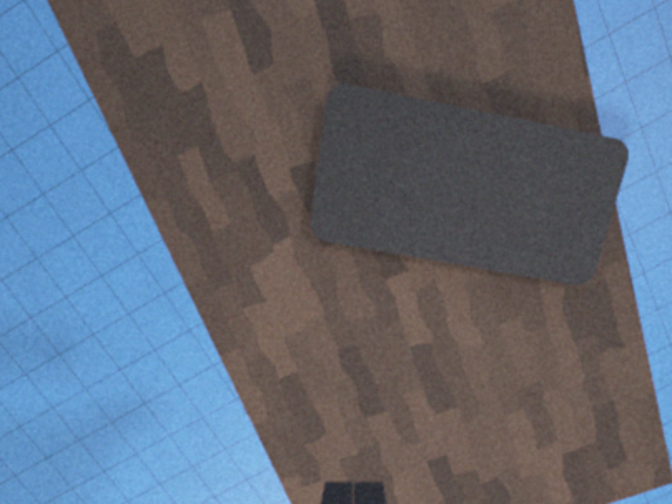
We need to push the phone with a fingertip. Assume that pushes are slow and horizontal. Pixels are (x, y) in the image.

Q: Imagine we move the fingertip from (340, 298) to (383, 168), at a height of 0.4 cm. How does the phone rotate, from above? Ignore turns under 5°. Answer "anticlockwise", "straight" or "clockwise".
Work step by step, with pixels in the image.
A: In the image, it goes mostly up.
The center of mass is at (466, 191).
The push's line passes left of the center of mass.
Pushing up, left of the center of mass, turns it clockwise.
Answer: clockwise
